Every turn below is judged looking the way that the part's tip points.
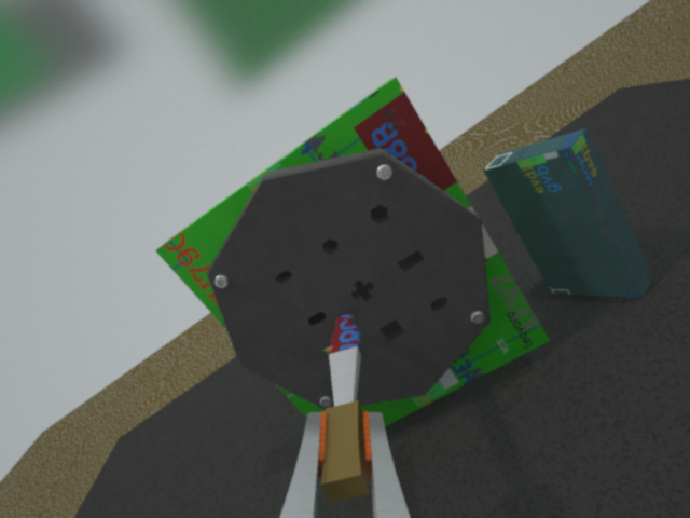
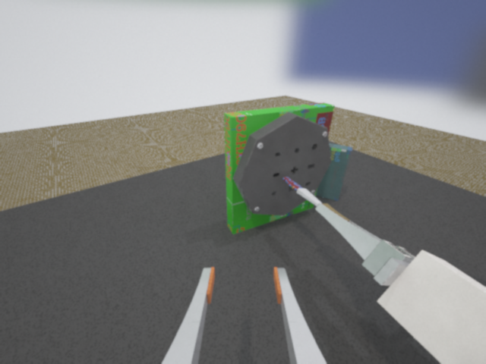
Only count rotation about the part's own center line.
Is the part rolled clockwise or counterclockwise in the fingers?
Counterclockwise
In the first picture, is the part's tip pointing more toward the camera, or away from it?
Away
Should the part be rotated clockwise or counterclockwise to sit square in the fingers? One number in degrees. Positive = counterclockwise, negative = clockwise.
-18
